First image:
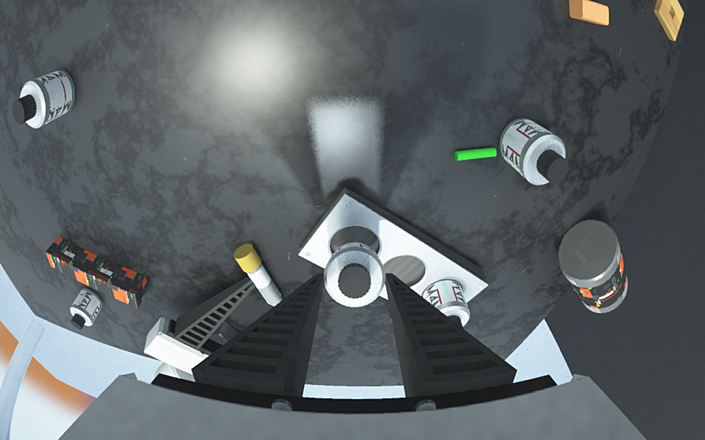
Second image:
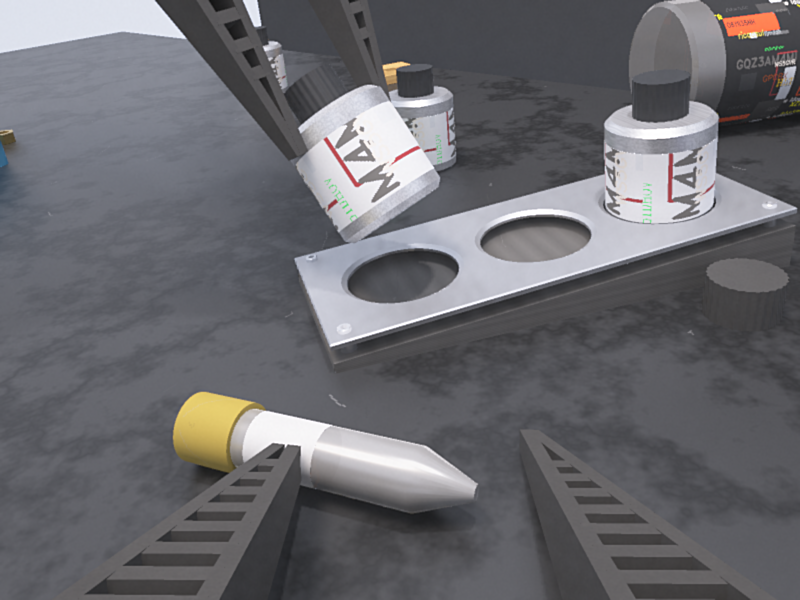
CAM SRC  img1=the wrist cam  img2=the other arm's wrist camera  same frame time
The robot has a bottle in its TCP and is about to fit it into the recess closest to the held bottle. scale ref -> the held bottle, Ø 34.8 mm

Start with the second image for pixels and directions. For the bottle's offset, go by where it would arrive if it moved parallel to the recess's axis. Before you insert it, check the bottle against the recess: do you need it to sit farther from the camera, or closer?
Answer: Farther

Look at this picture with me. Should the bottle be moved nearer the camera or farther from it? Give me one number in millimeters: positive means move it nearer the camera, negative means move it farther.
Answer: -1.2 mm

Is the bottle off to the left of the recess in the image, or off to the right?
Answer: It's off to the right.

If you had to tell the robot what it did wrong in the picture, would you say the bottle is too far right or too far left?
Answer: I'd say it's too far right.

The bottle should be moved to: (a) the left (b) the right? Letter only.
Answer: a

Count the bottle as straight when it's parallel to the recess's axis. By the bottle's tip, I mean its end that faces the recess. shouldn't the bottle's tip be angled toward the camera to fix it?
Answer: no

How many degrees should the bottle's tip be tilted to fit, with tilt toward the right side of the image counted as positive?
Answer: -24°
